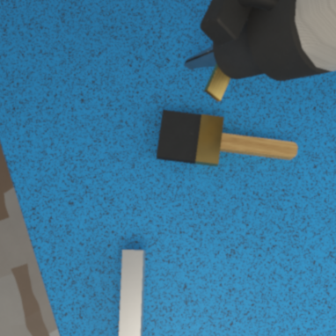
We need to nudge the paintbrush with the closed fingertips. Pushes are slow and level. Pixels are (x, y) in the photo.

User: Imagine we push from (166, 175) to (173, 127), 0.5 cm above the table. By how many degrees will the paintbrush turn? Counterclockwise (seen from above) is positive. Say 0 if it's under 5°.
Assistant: -25
